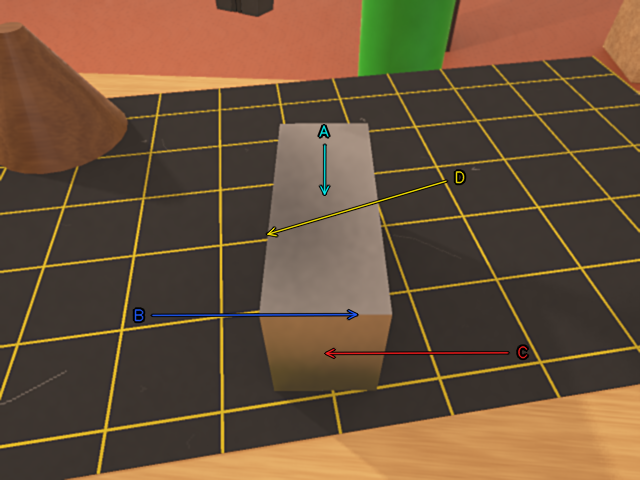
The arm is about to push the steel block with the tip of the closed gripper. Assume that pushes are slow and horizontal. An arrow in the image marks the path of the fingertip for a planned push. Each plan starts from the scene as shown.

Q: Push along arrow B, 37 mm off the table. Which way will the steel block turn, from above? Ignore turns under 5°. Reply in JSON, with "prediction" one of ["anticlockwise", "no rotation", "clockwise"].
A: {"prediction": "anticlockwise"}

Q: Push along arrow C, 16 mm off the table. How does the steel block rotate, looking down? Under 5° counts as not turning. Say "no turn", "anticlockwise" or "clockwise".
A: clockwise

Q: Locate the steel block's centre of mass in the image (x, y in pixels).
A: [324, 246]
